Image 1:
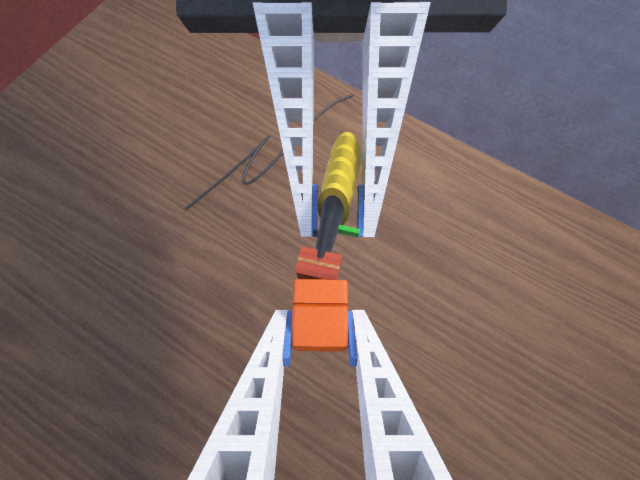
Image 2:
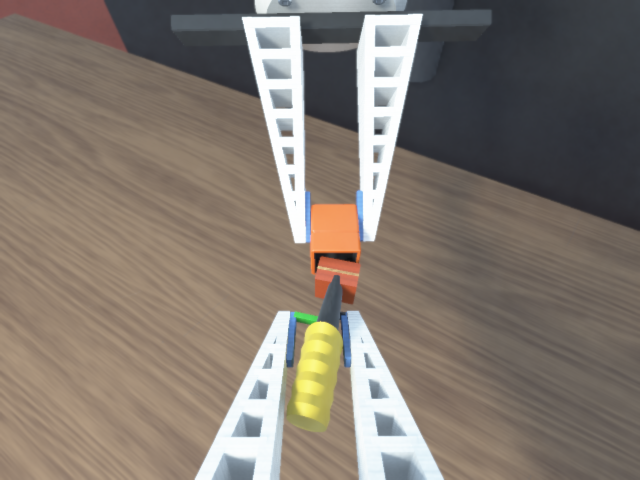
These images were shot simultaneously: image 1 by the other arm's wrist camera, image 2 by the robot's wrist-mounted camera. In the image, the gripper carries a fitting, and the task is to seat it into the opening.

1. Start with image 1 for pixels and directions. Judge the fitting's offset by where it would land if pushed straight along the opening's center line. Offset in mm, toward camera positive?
-1.8 mm

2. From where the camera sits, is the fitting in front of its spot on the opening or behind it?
behind

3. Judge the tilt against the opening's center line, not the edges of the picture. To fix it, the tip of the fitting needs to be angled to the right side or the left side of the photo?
It needs to be angled to the right side.

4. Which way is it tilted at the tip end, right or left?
left

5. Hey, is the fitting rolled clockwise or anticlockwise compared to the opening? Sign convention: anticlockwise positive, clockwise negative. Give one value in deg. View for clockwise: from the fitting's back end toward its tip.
0
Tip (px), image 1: (315, 281)
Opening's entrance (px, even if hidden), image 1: (320, 284)
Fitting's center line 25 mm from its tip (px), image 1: (330, 222)
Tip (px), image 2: (339, 269)
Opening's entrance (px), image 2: (335, 263)
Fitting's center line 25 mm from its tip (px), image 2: (326, 328)
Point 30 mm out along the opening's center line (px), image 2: (337, 337)
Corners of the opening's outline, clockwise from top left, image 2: (315, 253), (356, 252), (353, 272), (315, 273)
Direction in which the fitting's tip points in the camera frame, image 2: [0.22, -0.80, 0.56]
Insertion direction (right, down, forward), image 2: [-0.01, -0.82, 0.57]
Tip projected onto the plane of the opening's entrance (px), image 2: (339, 265)
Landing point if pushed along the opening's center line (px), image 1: (315, 285)
